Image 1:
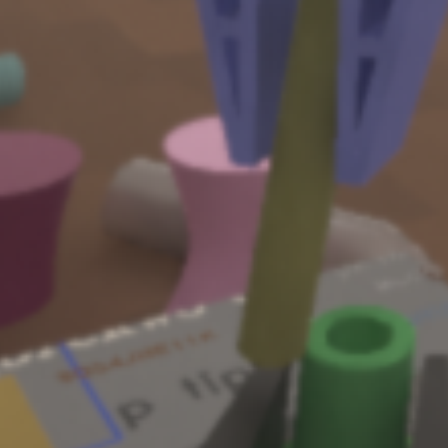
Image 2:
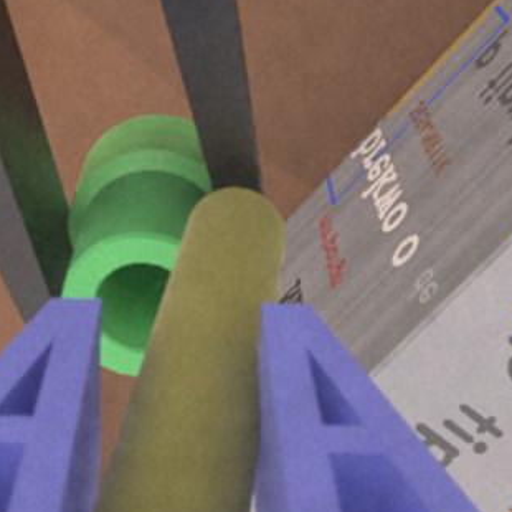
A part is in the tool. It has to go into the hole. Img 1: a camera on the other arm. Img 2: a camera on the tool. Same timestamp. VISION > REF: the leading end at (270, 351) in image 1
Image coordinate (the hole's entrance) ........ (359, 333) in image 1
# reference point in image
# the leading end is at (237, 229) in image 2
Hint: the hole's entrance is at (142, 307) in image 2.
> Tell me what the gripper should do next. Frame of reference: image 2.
Swing the part's rear end 6 degrees right, pivoting on its leading end. Move the part 7.6 mm left and 8.2 mm to the far side. Then slide it straight in.
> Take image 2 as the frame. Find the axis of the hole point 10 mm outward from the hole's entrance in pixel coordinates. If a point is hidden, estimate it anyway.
(133, 369)
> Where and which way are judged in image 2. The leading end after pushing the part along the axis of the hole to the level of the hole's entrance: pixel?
(237, 227)
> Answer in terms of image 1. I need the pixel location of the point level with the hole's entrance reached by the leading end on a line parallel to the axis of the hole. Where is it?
(270, 355)
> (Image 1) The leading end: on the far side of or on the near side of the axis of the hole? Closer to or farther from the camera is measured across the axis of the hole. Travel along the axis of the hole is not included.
Near side
